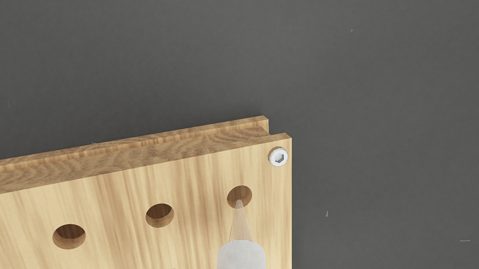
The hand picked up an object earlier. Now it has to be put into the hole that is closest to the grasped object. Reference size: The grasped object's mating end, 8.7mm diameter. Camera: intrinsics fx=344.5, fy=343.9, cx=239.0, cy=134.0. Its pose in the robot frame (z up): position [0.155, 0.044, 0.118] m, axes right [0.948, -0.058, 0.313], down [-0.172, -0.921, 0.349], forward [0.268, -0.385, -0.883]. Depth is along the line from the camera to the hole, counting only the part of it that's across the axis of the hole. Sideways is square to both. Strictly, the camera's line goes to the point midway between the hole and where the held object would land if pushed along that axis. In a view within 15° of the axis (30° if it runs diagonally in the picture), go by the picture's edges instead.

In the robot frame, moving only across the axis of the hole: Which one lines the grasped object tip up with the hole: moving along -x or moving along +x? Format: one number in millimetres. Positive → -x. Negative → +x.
-1
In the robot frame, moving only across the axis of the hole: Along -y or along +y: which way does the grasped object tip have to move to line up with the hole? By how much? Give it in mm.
0 mm
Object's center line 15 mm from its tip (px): (240, 237)
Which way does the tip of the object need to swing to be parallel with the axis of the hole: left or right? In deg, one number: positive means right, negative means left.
-21
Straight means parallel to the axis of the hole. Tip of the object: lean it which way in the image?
Left
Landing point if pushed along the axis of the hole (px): (237, 198)
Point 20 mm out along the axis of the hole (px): (261, 232)
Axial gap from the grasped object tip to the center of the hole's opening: 2 mm
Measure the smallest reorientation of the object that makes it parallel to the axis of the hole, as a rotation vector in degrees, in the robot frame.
[-12, 17, 0]
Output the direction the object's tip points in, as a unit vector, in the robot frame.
[0.29, 0.21, -0.93]
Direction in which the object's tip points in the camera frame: [-0.03, -0.57, 0.82]
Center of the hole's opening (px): (239, 197)
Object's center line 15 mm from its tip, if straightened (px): (254, 227)
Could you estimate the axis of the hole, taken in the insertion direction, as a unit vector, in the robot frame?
[0.00, 0.00, -1.00]
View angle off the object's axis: 46 deg
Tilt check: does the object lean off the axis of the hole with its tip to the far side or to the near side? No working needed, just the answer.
Near side
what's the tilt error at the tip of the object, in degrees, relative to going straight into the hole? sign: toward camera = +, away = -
+5°
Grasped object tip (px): (239, 201)
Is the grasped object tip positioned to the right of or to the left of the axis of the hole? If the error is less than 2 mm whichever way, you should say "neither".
neither
